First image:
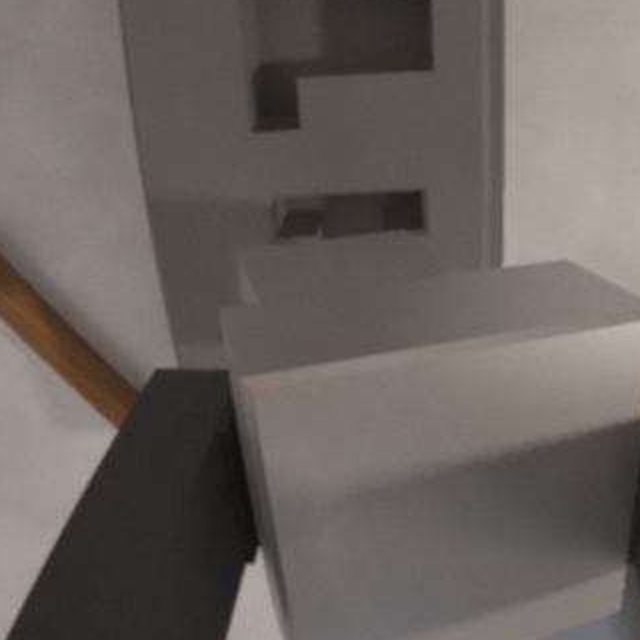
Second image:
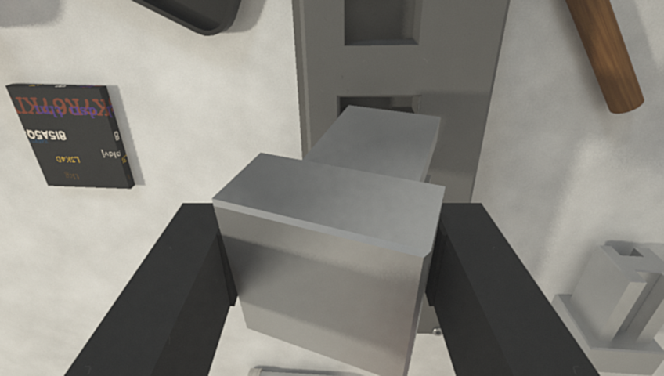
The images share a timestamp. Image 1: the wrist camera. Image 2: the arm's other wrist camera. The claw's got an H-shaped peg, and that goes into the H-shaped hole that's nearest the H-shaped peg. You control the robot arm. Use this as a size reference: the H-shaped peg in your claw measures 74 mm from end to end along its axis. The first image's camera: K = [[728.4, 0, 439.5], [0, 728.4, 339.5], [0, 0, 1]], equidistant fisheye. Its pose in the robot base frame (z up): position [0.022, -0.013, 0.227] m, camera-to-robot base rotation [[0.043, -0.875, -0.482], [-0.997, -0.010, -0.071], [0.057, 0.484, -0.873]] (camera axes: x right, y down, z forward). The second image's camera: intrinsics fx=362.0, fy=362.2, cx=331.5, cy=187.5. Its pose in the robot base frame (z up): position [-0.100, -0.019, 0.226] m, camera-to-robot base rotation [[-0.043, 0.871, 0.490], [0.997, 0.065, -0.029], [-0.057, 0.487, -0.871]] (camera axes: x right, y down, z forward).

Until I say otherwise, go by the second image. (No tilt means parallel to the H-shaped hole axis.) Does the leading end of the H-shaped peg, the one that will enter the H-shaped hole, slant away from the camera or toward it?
toward
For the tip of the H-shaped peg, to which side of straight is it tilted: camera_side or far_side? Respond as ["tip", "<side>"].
["tip", "camera_side"]
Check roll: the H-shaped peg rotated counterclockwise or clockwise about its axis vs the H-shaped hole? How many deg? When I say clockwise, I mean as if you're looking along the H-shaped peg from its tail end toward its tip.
clockwise, 1 deg
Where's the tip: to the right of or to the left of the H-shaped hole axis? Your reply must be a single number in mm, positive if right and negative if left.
4
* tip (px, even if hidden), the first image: (328, 319)
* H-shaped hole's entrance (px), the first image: (351, 265)
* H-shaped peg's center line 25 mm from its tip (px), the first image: (360, 366)
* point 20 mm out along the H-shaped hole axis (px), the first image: (346, 304)
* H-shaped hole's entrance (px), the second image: (377, 135)
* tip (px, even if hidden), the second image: (390, 150)
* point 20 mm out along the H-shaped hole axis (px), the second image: (380, 153)
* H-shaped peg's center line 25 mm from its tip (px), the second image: (372, 185)
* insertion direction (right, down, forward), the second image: [0.06, -0.49, 0.87]
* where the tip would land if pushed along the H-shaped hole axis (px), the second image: (386, 130)
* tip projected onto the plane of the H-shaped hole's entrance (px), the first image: (335, 274)
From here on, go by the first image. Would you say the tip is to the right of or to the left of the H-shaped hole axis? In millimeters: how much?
left, 3 mm
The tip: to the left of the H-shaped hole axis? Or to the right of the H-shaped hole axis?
left
